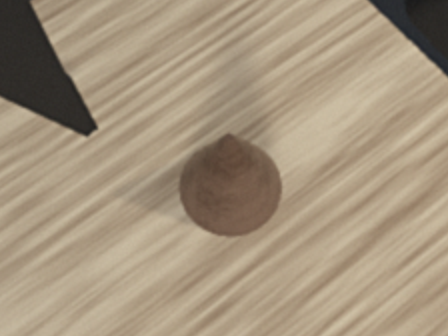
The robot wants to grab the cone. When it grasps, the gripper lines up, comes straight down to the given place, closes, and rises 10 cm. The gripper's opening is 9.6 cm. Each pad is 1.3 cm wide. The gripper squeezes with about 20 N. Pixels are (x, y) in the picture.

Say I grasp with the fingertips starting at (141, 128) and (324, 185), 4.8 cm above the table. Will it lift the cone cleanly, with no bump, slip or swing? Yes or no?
Yes
